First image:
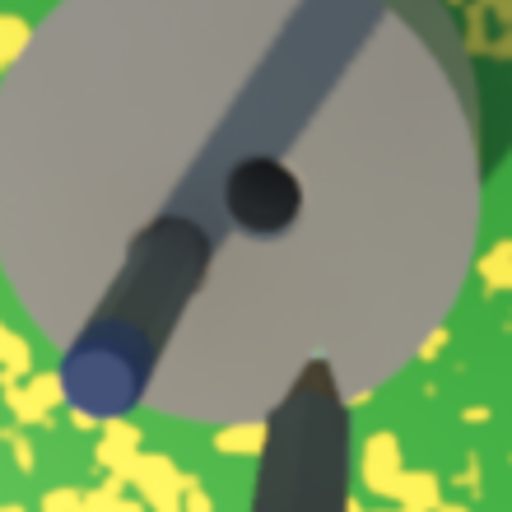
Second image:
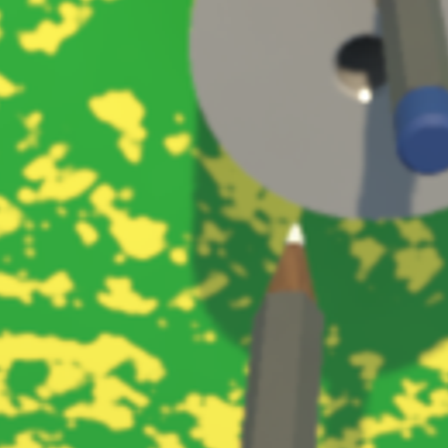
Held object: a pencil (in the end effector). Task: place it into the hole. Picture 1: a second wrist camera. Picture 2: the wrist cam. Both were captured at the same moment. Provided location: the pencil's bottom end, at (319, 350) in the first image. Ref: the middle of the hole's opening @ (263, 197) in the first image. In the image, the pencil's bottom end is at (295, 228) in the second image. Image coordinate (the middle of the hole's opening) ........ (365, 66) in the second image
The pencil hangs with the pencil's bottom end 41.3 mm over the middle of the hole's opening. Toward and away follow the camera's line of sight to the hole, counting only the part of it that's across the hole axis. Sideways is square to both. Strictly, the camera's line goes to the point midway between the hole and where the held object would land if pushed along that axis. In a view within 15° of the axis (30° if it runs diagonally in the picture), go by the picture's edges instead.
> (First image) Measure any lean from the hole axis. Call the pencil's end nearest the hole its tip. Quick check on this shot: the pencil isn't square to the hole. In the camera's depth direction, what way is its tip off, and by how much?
Toward the camera, 2°

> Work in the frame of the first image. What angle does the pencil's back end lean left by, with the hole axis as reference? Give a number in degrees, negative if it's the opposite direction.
-3

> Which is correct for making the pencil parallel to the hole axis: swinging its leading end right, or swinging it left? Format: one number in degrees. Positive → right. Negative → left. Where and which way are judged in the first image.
3

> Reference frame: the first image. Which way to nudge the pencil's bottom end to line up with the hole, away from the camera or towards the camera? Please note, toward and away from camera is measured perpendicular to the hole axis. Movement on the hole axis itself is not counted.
Towards

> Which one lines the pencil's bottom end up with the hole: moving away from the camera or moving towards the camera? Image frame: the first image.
Towards
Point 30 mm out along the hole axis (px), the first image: (232, 267)
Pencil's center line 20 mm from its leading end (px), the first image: (310, 432)
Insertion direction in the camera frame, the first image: [-0.03, -0.35, 0.94]
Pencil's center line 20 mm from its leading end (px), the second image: (288, 317)
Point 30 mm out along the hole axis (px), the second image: (376, 173)
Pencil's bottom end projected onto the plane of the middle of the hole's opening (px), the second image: (291, 74)
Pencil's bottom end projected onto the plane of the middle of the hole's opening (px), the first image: (346, 241)
